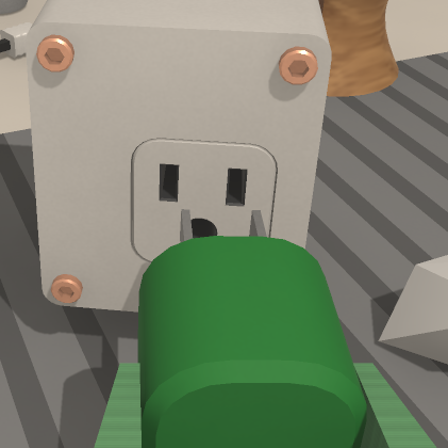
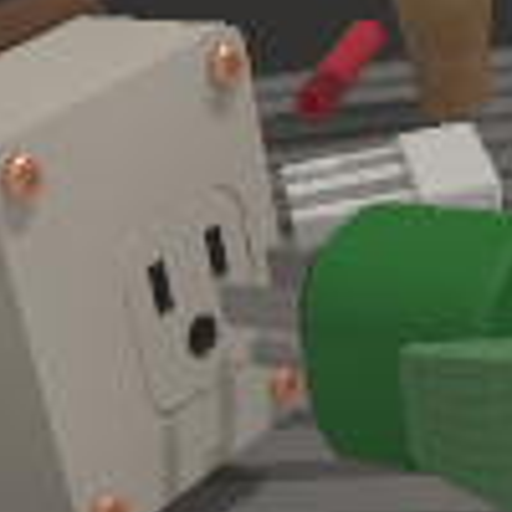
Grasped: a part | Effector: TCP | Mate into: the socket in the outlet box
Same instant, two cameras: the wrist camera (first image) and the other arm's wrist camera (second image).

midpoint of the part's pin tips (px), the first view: (217, 244)
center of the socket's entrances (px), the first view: (201, 207)
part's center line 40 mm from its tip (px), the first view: (245, 423)
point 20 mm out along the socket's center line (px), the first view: (196, 275)
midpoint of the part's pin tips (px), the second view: (250, 315)
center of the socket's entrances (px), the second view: (195, 301)
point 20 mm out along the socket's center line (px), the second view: (298, 321)
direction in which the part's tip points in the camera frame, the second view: [-0.79, -0.18, 0.58]
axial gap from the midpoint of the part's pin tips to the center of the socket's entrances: 7.5 mm
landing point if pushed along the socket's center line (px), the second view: (213, 308)
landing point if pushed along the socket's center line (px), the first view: (218, 220)
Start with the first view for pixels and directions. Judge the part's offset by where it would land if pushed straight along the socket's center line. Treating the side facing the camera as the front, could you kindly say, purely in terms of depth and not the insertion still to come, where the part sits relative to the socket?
Behind it
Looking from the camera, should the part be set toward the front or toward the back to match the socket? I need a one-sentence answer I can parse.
It should be set toward the front.
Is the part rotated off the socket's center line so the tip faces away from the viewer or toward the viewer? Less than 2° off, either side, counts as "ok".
ok
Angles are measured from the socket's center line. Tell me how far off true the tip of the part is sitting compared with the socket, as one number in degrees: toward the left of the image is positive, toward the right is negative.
7°
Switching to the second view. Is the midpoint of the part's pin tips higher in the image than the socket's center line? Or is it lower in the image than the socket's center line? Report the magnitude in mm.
lower, 0.5 mm
